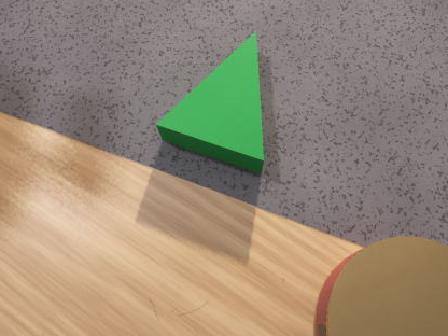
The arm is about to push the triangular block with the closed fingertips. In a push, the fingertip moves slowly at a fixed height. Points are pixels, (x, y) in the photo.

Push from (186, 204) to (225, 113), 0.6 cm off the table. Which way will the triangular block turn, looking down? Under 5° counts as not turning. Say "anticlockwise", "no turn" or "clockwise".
no turn

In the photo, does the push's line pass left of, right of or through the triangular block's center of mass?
Through it

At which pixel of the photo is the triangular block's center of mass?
(226, 110)

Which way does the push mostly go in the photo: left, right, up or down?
up
